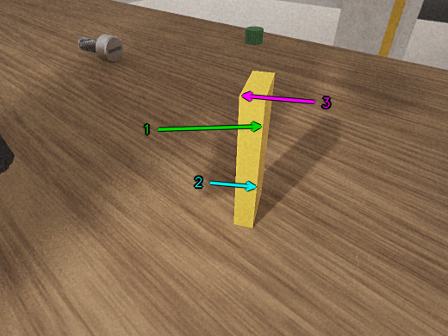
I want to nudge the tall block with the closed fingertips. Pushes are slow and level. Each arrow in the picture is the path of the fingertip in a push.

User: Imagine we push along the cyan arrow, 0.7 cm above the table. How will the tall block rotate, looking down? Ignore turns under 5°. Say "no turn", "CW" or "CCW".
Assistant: CW
